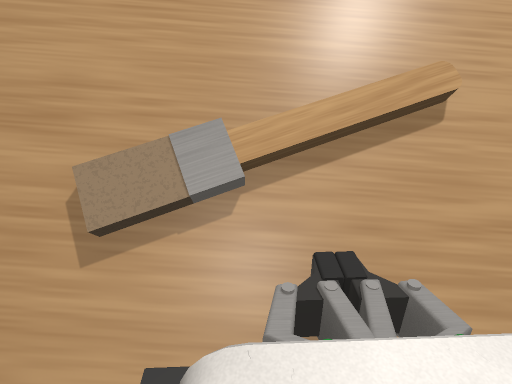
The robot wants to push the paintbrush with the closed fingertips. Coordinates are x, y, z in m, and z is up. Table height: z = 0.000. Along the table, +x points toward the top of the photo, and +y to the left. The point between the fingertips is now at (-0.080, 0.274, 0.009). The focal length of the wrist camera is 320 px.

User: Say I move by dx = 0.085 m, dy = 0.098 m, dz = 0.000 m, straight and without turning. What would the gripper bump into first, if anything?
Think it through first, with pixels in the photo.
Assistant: Path of the gripper's tip: (331, 270) to (123, 94)
Height above the table: 0.009 m to 0.009 m
After 0.052 m, a finger hits the paintbrush at (220, 184).
Answer: The paintbrush

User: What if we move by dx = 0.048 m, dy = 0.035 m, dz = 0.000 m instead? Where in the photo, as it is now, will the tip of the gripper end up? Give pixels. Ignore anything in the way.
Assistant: (251, 165)
